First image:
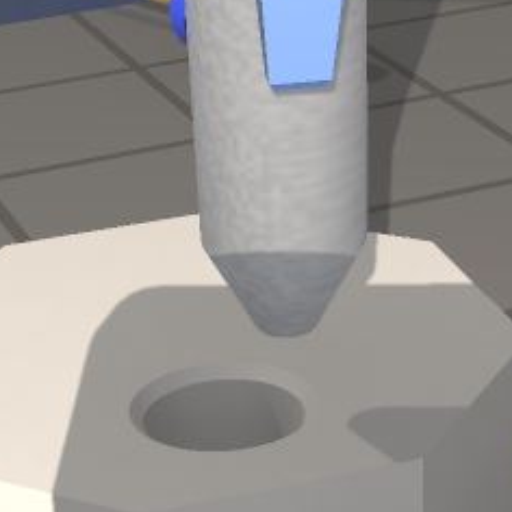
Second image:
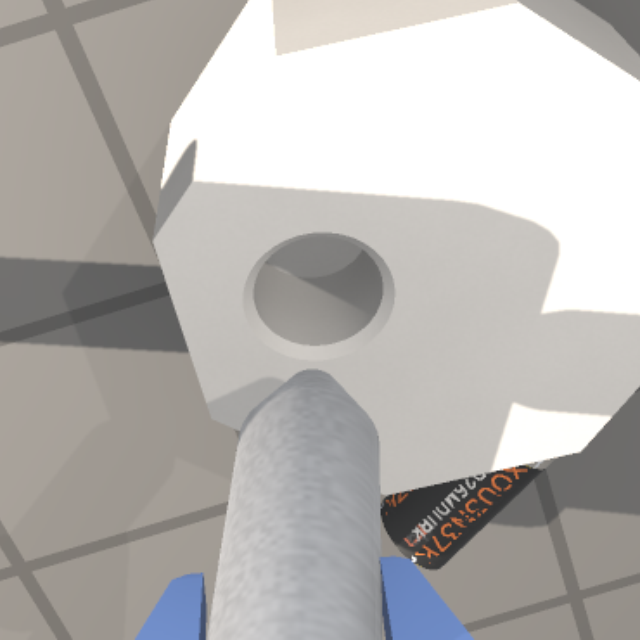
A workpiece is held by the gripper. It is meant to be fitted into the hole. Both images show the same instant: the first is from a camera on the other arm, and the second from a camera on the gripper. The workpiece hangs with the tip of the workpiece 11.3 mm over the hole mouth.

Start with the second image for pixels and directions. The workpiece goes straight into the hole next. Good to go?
No. Swing the workpiece's rear end 6 degrees right, pivoting on its tip. Shift the workpiece 2.3 mm right and 7.9 mm toward the camera. Then slide it straight in.
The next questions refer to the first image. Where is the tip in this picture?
[286, 320]
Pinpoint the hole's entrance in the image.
[223, 404]
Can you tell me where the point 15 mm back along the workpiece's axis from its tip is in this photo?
[282, 206]
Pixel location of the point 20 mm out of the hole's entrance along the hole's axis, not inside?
[212, 251]
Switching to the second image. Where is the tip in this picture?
[312, 390]
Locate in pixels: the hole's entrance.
[319, 298]
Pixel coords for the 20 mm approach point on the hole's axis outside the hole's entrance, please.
[328, 383]
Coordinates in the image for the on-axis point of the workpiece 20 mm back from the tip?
[305, 492]
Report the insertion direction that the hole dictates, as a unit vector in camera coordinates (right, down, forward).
[-0.10, -0.42, 0.90]
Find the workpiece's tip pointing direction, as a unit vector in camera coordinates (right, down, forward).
[0.00, -0.42, 0.91]
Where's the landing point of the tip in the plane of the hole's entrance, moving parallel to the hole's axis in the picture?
[308, 342]
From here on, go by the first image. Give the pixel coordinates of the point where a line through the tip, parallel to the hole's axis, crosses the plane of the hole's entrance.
[290, 405]
